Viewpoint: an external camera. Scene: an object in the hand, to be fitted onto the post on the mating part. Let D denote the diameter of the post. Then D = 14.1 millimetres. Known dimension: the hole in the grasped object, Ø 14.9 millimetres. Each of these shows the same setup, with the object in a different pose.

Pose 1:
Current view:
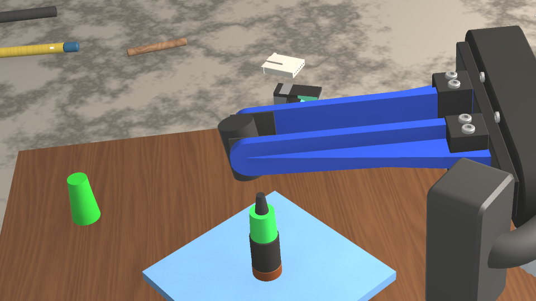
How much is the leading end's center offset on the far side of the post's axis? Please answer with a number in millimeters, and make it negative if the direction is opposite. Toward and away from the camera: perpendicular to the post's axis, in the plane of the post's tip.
4.0

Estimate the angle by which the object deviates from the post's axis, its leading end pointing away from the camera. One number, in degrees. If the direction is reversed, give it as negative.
-10

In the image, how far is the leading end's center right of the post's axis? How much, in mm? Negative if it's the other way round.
-3.5

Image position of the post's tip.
[260, 194]

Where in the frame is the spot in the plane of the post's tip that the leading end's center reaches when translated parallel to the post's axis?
[252, 190]

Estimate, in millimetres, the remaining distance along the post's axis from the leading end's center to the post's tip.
11.7 mm

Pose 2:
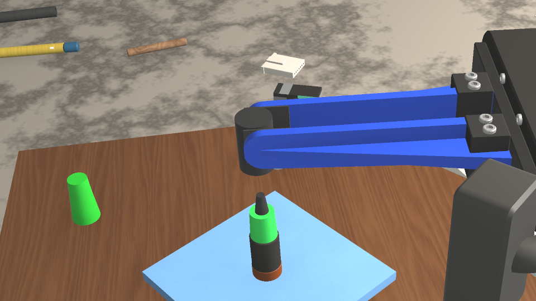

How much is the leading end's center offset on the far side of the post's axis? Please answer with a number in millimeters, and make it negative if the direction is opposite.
0.0

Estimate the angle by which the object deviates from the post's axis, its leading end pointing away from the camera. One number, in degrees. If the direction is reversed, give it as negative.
0

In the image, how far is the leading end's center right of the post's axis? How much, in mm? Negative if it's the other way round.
0.0

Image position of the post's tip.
[260, 194]

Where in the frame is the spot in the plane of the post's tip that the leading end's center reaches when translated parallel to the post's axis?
[260, 194]

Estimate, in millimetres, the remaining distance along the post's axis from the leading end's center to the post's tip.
18.6 mm

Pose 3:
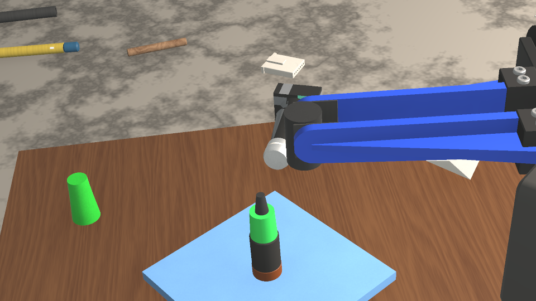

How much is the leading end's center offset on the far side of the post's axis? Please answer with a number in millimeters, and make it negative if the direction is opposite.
0.2

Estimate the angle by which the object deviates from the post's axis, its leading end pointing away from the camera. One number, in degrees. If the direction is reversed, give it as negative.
0

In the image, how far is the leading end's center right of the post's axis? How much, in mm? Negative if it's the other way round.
22.9

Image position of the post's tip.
[260, 194]

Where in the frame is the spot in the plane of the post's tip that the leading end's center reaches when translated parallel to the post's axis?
[306, 191]

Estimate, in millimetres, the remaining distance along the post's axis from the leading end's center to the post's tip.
19.6 mm

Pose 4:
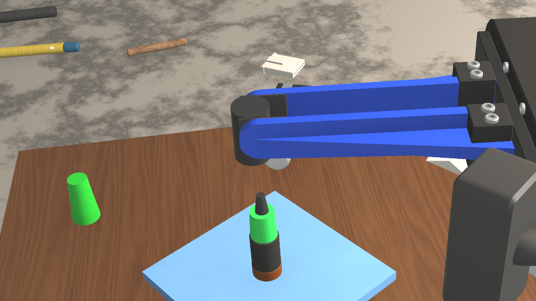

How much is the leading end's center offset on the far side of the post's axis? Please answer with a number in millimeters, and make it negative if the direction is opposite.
-4.2

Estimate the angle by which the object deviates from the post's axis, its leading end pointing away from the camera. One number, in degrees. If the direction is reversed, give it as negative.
2

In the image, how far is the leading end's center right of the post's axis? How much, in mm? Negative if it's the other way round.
-1.6

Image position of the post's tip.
[260, 194]

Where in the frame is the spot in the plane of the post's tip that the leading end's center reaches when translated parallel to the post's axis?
[257, 200]

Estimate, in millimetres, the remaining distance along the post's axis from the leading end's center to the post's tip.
28.3 mm

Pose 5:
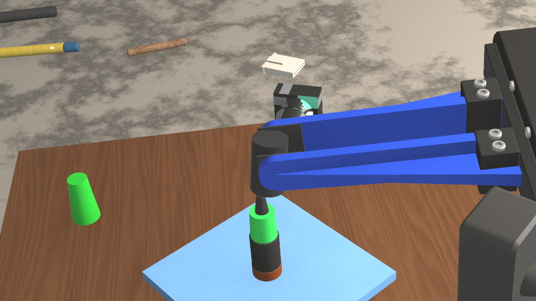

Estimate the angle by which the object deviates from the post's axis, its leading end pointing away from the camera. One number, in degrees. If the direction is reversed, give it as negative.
-6

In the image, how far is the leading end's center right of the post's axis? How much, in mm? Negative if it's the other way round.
3.9

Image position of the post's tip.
[260, 194]

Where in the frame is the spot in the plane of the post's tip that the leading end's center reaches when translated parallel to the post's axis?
[268, 194]

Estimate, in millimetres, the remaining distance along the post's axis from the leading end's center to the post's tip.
4.0 mm

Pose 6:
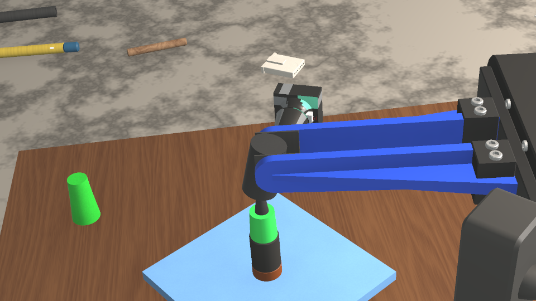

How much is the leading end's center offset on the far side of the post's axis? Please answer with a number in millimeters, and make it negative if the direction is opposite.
-0.2

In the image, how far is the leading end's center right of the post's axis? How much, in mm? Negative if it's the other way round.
-0.2

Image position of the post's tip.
[260, 194]

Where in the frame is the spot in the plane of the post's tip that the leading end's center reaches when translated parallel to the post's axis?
[260, 194]

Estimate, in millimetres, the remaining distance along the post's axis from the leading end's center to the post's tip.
3.4 mm

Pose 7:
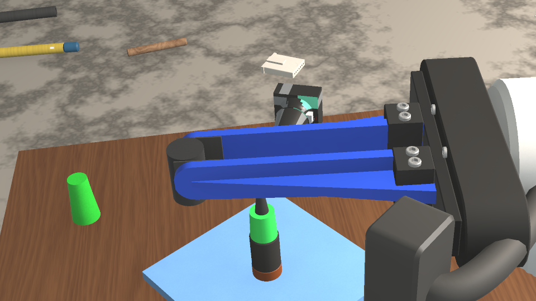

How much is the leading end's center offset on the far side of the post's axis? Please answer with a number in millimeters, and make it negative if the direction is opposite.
-2.4

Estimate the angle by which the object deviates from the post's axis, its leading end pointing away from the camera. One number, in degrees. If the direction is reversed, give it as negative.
0

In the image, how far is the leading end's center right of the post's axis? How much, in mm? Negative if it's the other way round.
-33.5

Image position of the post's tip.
[260, 194]

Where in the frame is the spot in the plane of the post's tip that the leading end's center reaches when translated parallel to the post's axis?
[193, 206]

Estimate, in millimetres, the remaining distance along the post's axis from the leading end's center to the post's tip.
7.3 mm

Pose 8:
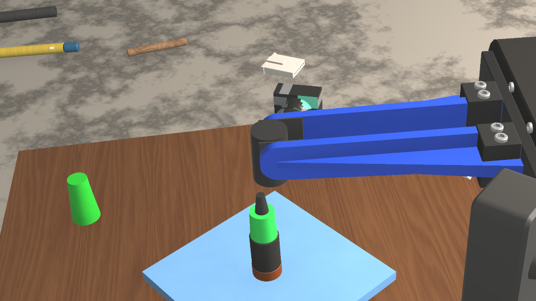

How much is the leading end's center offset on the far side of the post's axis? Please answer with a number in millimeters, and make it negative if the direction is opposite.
1.8

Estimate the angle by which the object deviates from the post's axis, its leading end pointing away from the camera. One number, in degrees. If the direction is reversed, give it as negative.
0

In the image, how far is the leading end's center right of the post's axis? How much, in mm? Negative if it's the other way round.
6.1

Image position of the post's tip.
[260, 194]

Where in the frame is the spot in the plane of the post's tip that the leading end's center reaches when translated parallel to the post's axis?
[272, 191]

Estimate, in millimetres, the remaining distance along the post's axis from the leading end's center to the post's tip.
9.4 mm
